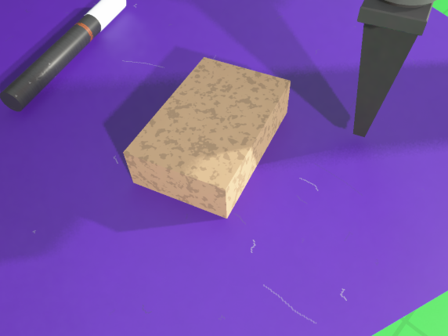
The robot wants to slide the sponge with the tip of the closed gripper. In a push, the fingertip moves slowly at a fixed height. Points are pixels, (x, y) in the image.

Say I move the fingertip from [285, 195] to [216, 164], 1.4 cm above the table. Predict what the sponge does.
It slides, and turns clockwise by about 10° (seen from above).
